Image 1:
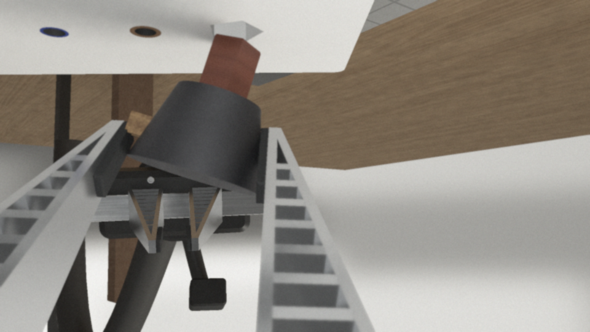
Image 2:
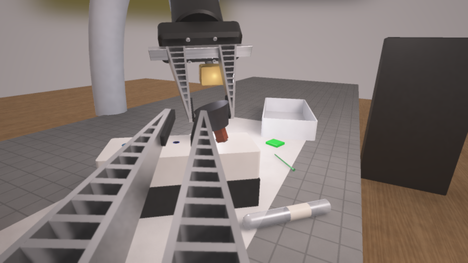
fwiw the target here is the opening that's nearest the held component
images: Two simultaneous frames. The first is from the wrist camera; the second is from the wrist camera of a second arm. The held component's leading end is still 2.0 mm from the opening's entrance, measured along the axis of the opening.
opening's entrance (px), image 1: (235, 31)
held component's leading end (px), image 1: (236, 44)
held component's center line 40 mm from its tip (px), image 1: (195, 171)
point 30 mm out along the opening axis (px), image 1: (236, 133)
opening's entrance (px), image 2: (221, 140)
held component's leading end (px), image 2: (222, 140)
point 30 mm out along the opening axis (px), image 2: (221, 115)
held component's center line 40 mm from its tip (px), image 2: (211, 108)
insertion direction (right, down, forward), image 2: [-0.02, 0.95, 0.32]
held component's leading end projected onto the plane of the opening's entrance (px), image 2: (222, 141)
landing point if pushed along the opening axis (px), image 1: (236, 38)

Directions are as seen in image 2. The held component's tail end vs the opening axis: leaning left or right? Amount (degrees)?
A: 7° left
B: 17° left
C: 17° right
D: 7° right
B

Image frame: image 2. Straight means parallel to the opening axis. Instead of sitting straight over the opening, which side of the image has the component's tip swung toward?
Right

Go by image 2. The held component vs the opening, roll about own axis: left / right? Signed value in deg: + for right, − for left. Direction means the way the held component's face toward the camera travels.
-1

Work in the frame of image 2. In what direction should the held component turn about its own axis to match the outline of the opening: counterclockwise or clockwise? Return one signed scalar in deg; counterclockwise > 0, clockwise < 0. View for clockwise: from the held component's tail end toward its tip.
1

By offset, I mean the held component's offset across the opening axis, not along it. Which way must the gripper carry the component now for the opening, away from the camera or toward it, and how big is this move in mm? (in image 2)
Away from the camera, 5.4 mm.

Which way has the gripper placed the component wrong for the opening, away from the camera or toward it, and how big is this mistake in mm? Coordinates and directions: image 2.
Toward the camera, 5.4 mm.

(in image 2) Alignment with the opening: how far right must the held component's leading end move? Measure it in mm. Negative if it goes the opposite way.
-0.9
